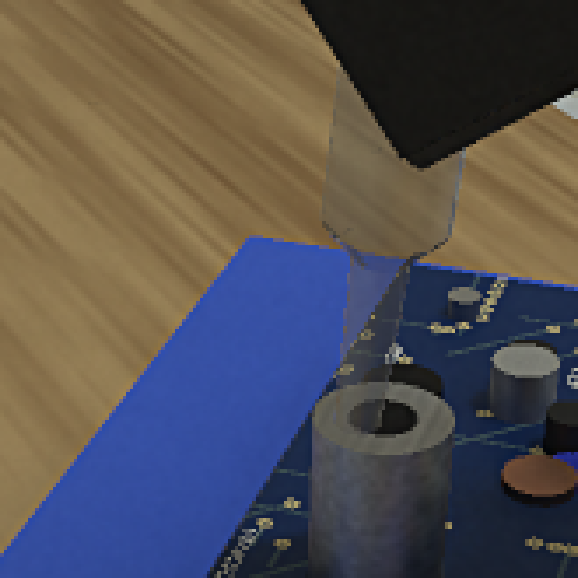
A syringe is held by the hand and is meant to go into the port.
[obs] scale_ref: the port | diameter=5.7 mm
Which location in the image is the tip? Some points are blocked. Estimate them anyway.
[357, 422]
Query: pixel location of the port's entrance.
[383, 417]
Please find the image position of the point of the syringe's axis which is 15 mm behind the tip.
[381, 256]
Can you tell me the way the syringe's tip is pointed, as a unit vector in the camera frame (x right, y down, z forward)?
[-0.06, 0.75, 0.66]
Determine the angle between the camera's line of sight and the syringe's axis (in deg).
55.0
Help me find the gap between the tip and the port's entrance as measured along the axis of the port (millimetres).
2.6
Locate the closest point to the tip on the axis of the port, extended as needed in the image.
[385, 389]
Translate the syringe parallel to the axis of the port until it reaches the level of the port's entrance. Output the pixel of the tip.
[355, 450]
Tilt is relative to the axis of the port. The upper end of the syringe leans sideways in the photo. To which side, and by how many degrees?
Right, 4.6°
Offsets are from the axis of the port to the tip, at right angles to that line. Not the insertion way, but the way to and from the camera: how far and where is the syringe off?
5.2 mm too close to the camera
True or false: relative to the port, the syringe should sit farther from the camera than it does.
True
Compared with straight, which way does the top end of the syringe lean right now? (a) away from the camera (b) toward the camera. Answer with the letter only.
b
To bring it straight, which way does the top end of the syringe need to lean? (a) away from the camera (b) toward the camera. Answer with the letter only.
a
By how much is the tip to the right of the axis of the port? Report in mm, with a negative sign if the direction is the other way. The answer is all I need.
-2.1
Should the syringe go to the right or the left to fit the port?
It should go to the right.
